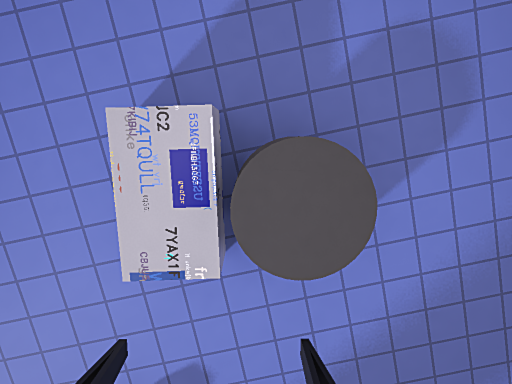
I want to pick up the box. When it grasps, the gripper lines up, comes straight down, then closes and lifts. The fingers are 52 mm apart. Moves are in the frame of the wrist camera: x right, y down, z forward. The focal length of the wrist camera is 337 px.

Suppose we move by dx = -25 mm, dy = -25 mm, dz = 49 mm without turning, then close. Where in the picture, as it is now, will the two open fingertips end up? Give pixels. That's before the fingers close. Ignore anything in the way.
(113, 241) and (230, 241)

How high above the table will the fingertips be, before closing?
40 mm

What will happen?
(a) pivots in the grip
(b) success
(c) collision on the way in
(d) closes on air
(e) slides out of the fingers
d

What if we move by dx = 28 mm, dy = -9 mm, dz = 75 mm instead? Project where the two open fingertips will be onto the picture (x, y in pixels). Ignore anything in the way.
(235, 263) and (335, 263)

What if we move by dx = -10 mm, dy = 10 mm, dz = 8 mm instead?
(106, 367) and (267, 366)

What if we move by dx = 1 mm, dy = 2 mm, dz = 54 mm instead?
(175, 296) and (288, 296)

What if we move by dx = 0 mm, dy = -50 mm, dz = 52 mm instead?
(171, 183) and (285, 184)
